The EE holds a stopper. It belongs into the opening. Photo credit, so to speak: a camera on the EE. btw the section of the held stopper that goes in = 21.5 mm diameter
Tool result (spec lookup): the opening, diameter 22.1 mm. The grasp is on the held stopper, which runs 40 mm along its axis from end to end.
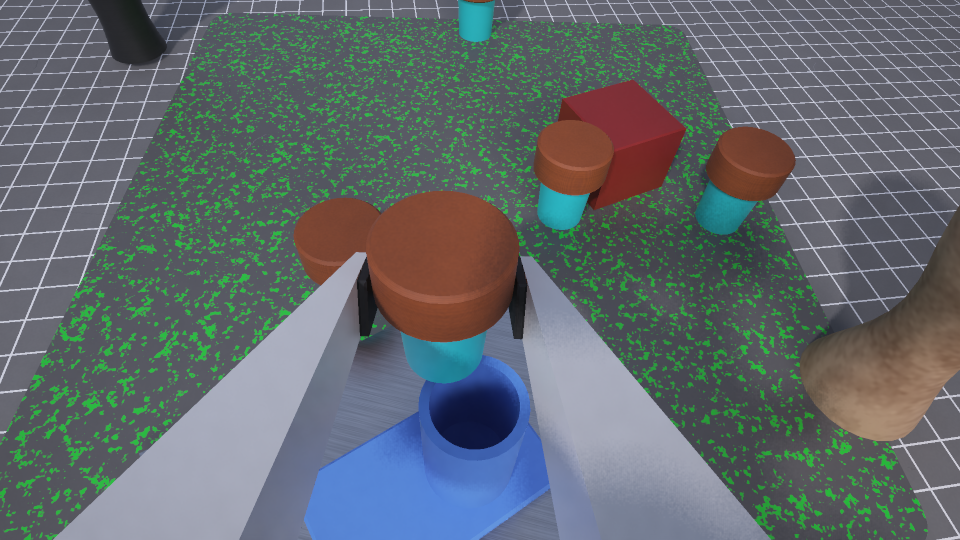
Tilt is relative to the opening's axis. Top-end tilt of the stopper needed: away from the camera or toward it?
The top end needs tilting 3° toward the camera.

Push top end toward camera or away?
toward

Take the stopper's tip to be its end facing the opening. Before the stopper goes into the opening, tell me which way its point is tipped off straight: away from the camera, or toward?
Toward

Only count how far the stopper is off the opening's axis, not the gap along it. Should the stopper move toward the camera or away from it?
toward

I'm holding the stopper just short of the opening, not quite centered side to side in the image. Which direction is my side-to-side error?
Leftward.
